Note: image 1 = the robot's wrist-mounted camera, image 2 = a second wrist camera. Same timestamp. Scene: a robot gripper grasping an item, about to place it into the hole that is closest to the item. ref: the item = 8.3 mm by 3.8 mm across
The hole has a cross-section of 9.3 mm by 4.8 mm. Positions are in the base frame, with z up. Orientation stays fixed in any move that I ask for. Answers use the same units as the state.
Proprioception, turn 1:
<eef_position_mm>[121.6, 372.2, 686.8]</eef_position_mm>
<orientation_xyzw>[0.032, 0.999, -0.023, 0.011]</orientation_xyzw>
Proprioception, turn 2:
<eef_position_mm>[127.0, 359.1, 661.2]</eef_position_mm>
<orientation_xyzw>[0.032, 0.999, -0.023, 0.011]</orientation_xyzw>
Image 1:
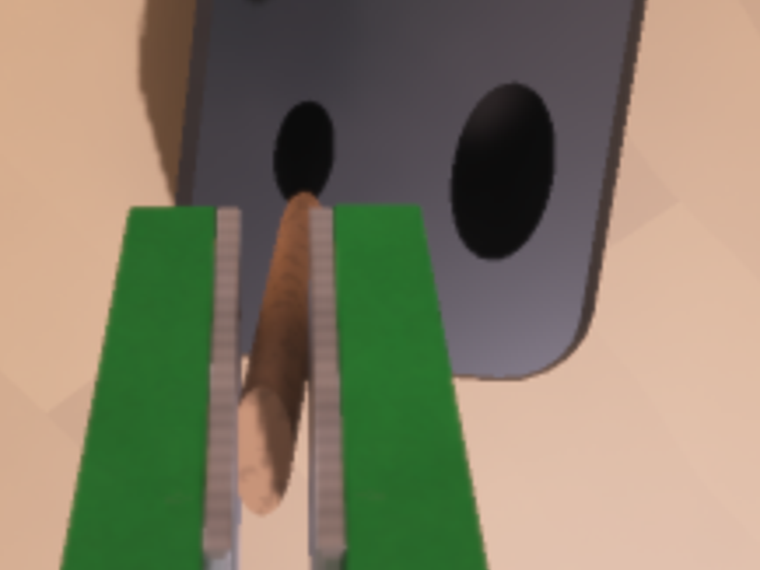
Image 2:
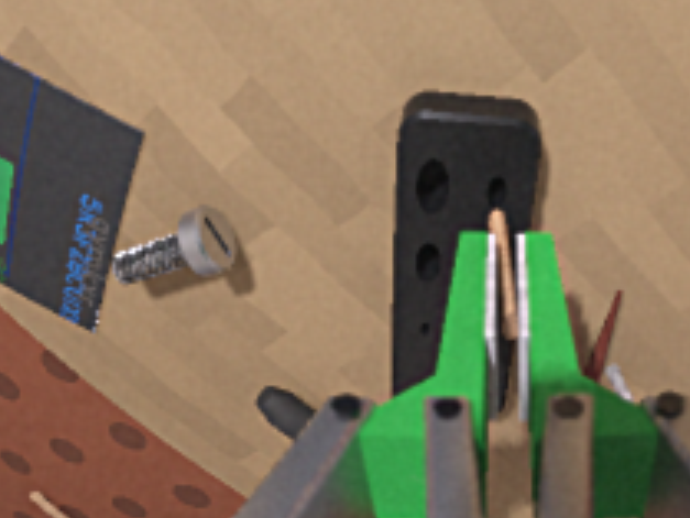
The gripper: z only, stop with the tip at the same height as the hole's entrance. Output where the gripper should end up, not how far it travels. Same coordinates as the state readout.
[127.0, 359.1, 647.4]
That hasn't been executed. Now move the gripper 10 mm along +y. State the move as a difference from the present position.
[0.0, 10.0, 0.0]
